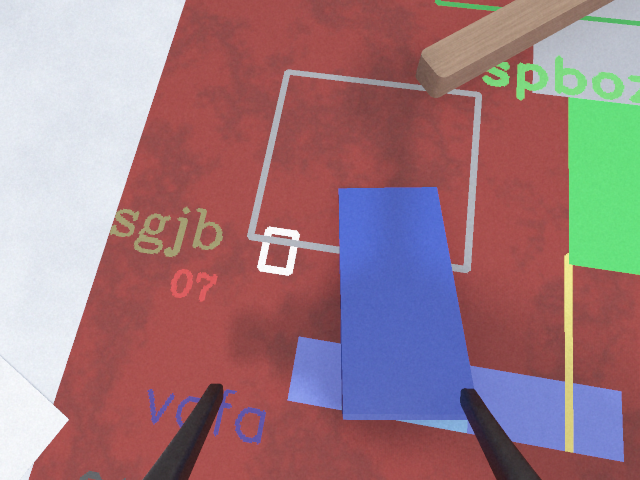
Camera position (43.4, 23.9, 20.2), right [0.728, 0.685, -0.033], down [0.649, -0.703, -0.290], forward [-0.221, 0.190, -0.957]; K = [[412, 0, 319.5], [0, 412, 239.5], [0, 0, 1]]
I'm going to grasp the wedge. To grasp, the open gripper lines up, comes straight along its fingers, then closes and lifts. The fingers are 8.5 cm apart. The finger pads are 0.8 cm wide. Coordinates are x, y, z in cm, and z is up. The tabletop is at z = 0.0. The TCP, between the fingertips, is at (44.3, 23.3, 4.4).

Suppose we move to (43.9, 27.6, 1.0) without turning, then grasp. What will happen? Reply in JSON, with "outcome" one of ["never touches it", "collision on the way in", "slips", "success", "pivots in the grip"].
{"outcome": "success"}

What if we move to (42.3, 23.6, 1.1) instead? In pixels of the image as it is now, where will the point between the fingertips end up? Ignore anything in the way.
(310, 350)

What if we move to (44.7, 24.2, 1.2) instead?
(359, 379)

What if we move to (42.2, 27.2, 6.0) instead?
(372, 267)
